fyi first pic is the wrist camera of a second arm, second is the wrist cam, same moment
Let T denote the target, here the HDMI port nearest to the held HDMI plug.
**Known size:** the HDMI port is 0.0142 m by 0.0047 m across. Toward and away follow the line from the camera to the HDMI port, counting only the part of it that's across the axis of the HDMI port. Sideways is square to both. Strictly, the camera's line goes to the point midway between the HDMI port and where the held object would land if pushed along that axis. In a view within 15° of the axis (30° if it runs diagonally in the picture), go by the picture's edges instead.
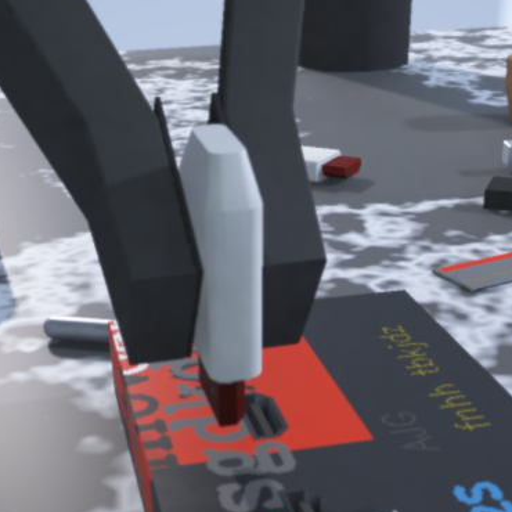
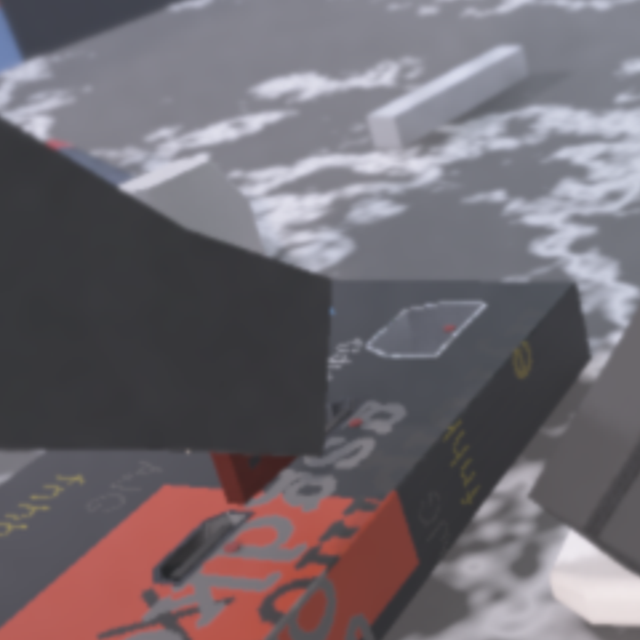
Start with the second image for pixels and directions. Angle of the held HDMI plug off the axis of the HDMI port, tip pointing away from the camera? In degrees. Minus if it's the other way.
-2
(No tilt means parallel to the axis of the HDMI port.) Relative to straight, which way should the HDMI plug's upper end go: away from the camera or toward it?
Its upper end should go toward the camera.
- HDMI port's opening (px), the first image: (261, 414)
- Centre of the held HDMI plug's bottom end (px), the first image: (223, 402)
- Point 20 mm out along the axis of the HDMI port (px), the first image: (260, 300)
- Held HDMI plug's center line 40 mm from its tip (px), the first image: (217, 138)
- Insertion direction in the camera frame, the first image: [0.02, 0.84, 0.53]
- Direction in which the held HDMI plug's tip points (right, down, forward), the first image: [0.01, 0.81, 0.58]
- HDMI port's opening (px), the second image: (198, 545)
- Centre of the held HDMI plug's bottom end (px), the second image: (262, 477)
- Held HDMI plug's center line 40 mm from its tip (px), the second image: (163, 173)
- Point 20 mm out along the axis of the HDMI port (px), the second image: (141, 414)
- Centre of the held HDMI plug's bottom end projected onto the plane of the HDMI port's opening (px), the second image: (278, 519)
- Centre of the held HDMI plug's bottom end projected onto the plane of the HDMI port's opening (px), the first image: (224, 440)
